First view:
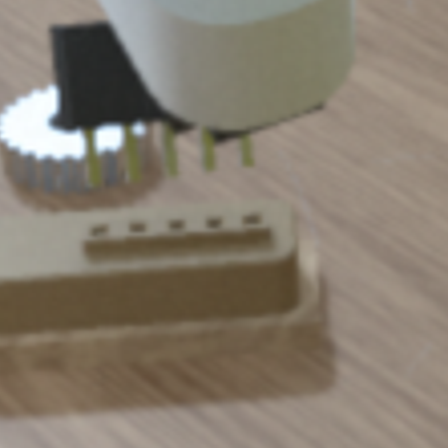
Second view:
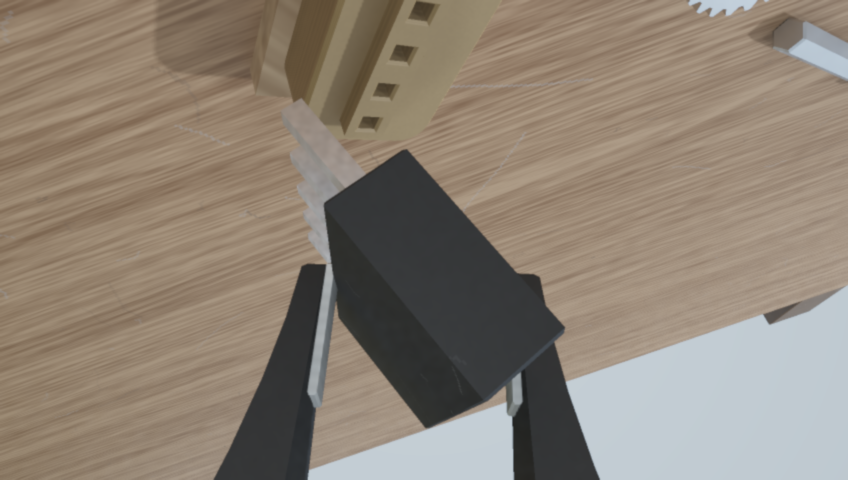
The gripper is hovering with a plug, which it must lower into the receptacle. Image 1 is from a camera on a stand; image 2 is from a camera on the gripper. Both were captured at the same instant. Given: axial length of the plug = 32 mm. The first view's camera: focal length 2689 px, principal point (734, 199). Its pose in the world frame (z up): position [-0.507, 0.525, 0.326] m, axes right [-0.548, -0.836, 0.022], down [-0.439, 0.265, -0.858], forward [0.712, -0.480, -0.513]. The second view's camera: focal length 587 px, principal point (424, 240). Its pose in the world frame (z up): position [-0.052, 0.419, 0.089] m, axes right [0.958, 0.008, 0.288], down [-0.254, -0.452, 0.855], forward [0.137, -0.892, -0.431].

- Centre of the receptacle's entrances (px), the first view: (176, 224)
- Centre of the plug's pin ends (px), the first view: (171, 176)
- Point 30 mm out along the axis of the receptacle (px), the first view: (164, 100)
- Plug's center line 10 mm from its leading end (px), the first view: (166, 126)
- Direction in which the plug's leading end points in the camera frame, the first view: [0.07, 0.99, 0.12]
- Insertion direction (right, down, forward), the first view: [-0.02, 0.86, 0.51]
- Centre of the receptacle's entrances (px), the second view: (402, 55)
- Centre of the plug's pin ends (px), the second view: (305, 184)
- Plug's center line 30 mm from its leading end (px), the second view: (465, 378)
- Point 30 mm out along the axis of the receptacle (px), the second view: (464, 219)
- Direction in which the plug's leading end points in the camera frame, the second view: [-0.64, -0.74, 0.21]
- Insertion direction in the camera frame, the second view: [-0.29, -0.86, 0.43]
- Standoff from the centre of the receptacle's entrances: 23.4 mm
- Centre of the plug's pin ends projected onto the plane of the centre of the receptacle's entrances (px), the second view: (271, 47)
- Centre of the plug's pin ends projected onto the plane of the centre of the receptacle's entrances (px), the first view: (181, 274)

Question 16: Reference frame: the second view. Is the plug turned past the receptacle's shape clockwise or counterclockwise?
counterclockwise

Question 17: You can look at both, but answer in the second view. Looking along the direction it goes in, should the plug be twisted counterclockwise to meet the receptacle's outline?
No.

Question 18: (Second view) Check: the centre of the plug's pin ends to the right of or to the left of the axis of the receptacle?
Left

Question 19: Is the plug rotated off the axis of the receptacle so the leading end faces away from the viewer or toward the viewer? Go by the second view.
Toward

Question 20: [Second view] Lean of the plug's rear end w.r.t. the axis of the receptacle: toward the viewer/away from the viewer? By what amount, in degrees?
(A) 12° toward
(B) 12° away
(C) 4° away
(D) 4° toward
B

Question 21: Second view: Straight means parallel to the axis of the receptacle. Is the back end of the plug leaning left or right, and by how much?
Right, 22°

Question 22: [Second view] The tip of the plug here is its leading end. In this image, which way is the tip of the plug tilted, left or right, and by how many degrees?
Left, 22 degrees

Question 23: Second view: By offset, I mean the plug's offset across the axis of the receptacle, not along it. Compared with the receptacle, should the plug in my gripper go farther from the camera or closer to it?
It should go farther from the camera.

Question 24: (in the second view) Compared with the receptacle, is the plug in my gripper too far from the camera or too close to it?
It's too close to the camera.
